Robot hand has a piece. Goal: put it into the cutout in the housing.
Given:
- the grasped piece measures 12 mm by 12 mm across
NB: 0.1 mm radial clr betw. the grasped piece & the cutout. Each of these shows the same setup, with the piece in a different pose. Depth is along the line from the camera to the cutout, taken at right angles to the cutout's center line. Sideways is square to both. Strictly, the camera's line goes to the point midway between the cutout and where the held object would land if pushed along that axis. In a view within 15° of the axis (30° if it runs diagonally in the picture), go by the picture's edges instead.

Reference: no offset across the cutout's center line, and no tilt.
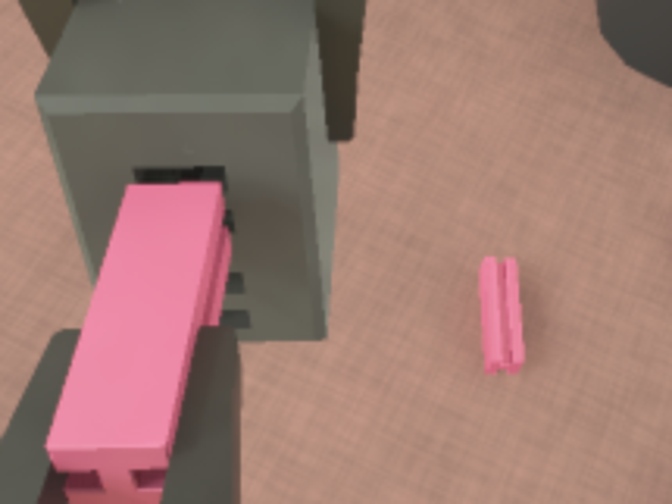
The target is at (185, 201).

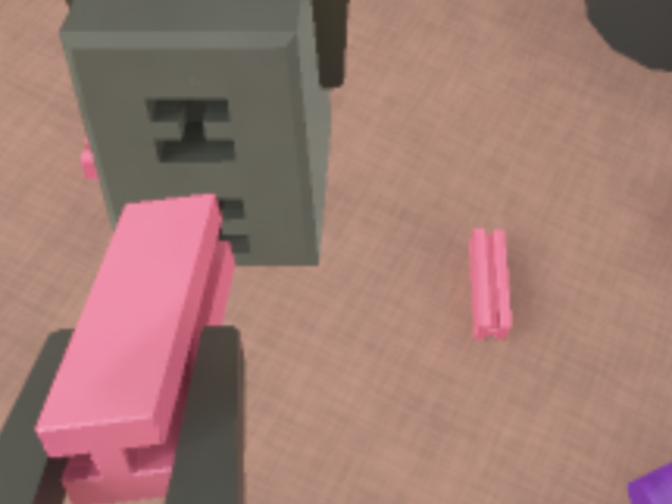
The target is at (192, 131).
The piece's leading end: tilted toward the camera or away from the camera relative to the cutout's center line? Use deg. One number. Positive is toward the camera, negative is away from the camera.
-7
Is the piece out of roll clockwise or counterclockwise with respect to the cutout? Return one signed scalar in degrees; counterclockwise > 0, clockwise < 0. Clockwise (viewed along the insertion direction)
+7
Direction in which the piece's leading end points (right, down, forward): [-0.06, -0.55, 0.83]
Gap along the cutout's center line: 24 mm

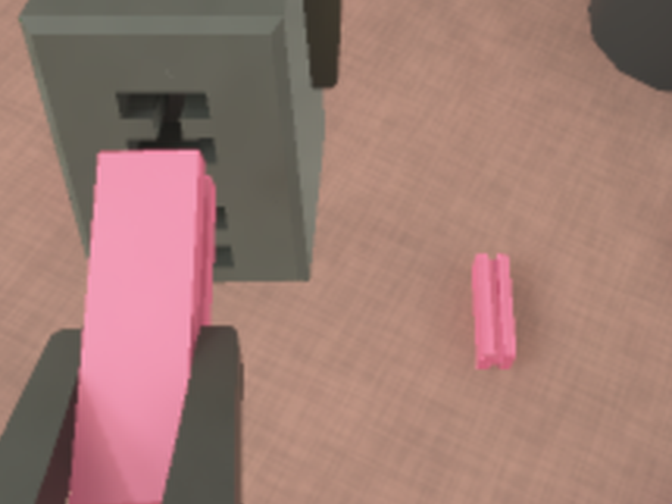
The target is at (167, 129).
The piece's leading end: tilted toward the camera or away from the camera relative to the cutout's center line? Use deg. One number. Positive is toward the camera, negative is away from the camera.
+27
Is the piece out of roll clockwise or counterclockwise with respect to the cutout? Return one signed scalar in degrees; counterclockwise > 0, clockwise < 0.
0
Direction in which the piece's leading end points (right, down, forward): [-0.06, -0.93, 0.37]
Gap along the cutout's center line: 14 mm

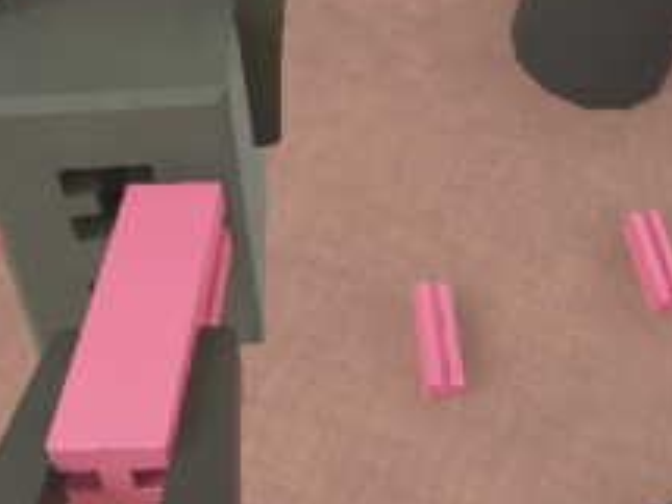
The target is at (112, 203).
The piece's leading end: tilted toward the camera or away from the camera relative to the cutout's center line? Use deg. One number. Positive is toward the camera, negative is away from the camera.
+4
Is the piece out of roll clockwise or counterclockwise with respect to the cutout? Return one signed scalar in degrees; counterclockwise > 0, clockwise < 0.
0
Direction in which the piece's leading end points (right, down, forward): [-0.05, -0.66, 0.75]
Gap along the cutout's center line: 4 mm

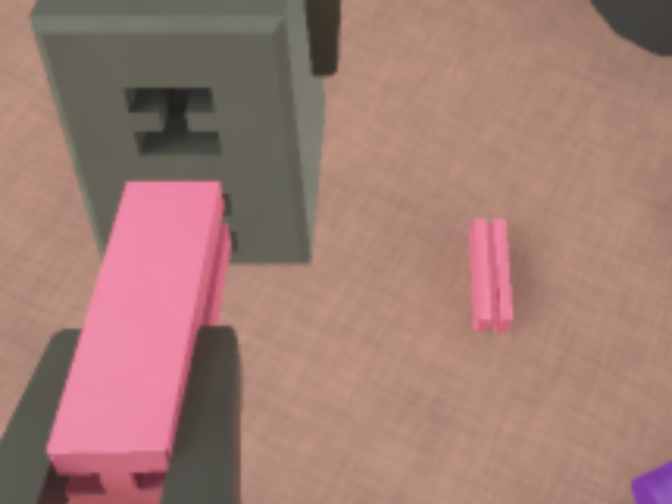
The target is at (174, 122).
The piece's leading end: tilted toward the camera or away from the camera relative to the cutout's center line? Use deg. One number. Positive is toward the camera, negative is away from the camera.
+1
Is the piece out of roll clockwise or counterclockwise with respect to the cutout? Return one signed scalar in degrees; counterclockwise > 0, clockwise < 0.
0
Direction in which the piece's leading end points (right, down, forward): [-0.05, -0.68, 0.73]
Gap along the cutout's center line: 16 mm

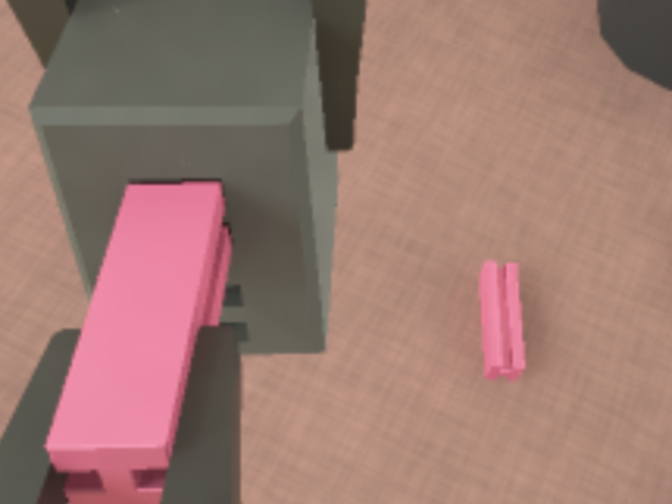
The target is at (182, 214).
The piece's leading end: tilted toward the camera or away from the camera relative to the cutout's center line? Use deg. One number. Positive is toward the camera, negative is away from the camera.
0
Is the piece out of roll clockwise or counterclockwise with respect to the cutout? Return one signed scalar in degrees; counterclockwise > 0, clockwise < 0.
0
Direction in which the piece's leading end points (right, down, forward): [-0.05, -0.66, 0.75]
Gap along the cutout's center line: 1 mm

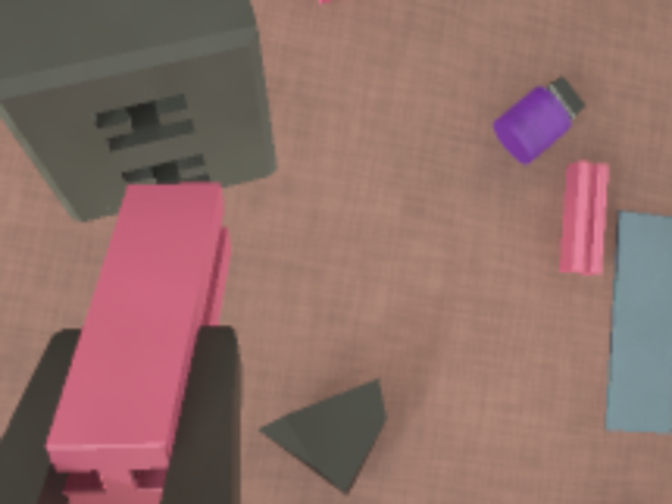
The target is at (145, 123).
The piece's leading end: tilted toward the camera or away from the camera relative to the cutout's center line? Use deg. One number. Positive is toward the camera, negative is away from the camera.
-29
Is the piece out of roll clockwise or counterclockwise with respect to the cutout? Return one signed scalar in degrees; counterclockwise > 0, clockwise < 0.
0
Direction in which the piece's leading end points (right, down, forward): [-0.05, -0.66, 0.75]
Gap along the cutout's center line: 15 mm

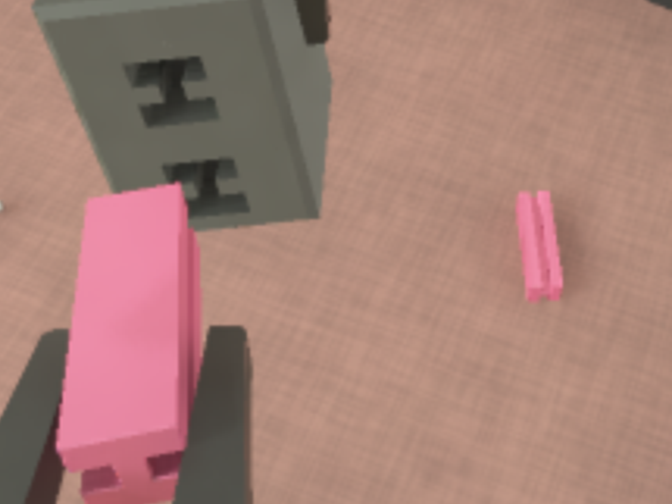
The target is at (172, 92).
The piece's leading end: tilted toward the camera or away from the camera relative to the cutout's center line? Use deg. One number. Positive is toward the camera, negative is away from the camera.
-6
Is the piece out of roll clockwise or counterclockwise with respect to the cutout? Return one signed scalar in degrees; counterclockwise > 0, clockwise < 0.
-2
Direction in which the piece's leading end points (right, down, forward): [-0.21, -0.61, 0.76]
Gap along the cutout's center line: 31 mm
